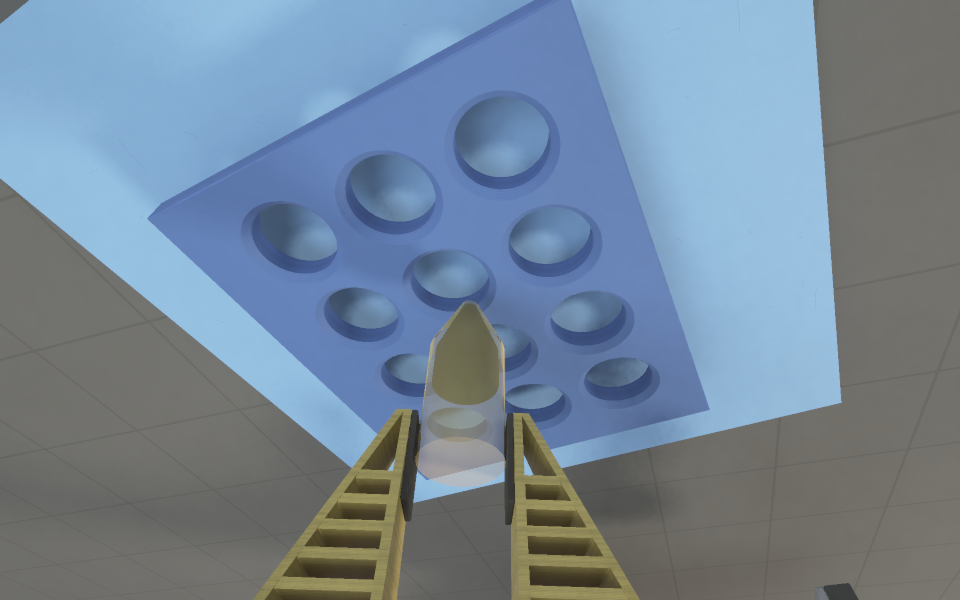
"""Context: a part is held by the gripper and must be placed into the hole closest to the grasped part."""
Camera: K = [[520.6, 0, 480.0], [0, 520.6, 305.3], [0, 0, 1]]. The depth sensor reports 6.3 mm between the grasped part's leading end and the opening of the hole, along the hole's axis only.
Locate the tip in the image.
(469, 306)

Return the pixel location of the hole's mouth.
(449, 287)

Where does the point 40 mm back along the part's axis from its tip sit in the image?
(462, 438)

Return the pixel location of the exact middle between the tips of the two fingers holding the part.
(462, 424)

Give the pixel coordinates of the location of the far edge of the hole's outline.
(447, 316)

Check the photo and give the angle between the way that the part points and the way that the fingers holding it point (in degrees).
4 degrees

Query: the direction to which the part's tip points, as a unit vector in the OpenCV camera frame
[0.02, -0.66, 0.75]

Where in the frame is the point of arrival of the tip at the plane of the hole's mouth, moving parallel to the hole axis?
(470, 291)

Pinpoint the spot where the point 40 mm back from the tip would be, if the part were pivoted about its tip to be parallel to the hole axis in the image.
(462, 439)

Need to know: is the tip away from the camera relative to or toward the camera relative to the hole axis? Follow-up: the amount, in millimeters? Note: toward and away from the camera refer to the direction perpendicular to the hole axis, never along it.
Away, 1 mm

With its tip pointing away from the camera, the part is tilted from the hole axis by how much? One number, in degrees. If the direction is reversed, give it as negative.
0
